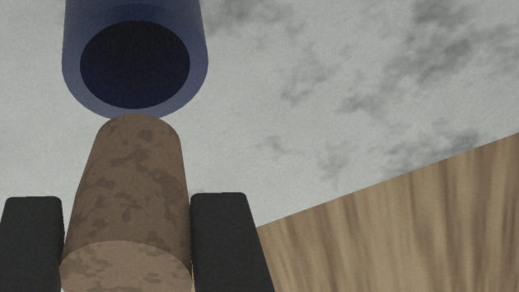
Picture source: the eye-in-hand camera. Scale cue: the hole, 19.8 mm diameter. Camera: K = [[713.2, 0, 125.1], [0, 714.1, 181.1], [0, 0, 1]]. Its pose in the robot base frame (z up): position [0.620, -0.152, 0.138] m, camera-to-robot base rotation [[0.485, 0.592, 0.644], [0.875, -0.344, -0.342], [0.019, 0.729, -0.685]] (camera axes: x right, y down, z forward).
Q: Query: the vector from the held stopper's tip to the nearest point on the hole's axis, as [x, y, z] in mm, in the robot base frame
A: [-8.9, 4.5, 0.0]

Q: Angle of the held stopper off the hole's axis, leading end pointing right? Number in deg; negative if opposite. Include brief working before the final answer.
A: Leading end at (137, 145)
20 mm back along its center line: (129, 232)
If it were straight, that would be at (141, 232)
The difference has a component of 12.3 px left
At about 6.22 px/mm, that's 12.3 / 6.22 = 2.0 mm
Its back end leans asin(2.0 / 20) = 6° that way, so its leading end points right
Answer: 6

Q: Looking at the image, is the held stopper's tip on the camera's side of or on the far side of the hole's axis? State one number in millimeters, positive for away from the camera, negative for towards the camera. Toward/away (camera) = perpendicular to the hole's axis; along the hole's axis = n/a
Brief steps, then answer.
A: Leading end at (137, 145), hole at (135, 67)
Gap along the axis ≈ 9.7 mm
Pushed straight in, it lands at (136, 109)
Its miss has a component of 42.5 px away from the camera
Scale that way ≈ 4.24 px/mm
Offset = 42.5 / 4.24 = 10.0 mm
Answer: 10.0

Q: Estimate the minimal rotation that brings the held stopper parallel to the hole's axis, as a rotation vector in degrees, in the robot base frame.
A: [-5, 2, 0]

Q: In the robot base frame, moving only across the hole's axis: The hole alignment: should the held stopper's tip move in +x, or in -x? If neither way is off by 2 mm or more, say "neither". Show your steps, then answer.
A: Move right ≈ 0.1 mm, along [0.44, 0.90, 0.00]
Move away from the camera ≈ -10.0 mm, along [0.90, -0.44, 0.00]
x: 0.1 × 0.44 + -10.0 × 0.9 = -9.0 mm
Answer: -x

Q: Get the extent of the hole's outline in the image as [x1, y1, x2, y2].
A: [80, 20, 190, 108]

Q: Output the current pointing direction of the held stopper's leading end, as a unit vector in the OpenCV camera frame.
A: [0.08, -0.74, 0.67]
